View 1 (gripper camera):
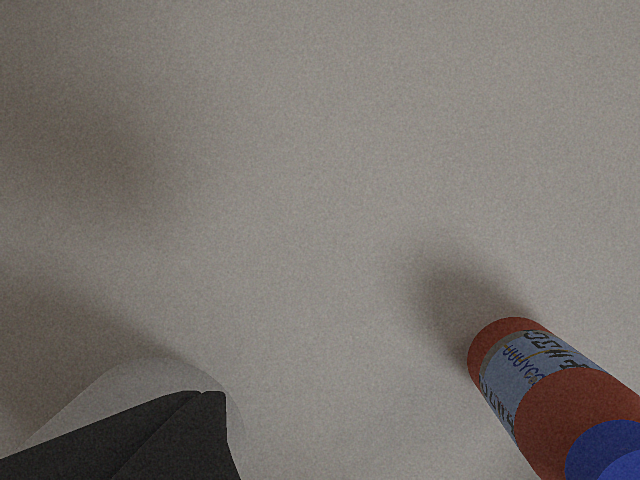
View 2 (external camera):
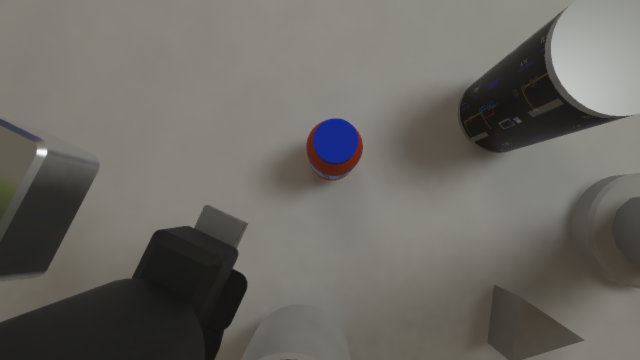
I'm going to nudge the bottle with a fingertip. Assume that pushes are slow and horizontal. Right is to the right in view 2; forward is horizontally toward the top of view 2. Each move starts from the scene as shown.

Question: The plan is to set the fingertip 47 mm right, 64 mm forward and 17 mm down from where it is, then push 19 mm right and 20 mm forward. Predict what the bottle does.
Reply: It starts to tip over.

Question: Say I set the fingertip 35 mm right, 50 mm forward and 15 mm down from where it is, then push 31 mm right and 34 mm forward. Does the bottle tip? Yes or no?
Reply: Yes

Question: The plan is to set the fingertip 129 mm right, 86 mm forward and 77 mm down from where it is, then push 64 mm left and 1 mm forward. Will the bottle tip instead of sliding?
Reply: No
